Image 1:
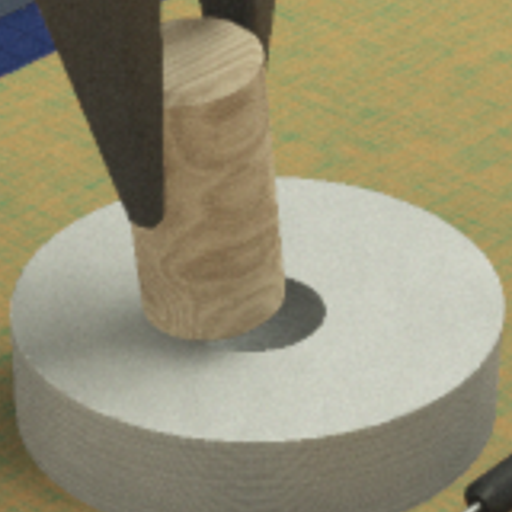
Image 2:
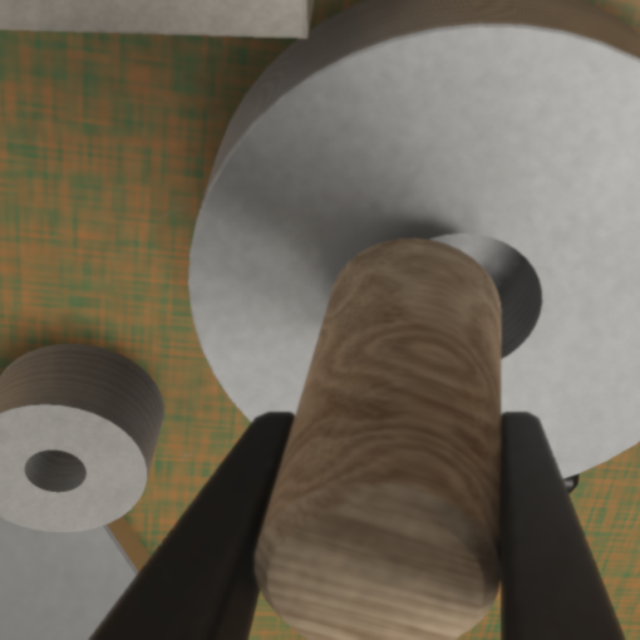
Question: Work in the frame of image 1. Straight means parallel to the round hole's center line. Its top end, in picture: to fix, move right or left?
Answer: right
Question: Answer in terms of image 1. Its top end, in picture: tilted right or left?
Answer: left
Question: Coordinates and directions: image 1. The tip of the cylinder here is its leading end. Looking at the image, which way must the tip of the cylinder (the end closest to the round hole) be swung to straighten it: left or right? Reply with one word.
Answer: left
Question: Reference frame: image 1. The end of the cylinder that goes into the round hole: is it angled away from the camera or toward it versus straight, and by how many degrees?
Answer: Away from the camera, 5°
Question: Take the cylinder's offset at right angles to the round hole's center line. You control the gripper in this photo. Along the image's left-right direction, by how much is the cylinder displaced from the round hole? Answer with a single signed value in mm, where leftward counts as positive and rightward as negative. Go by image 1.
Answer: +7.9 mm
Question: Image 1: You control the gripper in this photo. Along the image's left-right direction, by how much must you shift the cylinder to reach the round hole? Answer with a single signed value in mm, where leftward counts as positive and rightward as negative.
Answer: -7.9 mm
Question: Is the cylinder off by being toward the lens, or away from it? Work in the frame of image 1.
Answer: Toward the lens, 4.3 mm.
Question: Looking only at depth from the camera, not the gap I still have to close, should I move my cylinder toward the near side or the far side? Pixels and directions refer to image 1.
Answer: Toward the far side.
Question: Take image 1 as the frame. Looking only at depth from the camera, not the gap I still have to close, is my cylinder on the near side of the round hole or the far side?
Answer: It's on the near side.
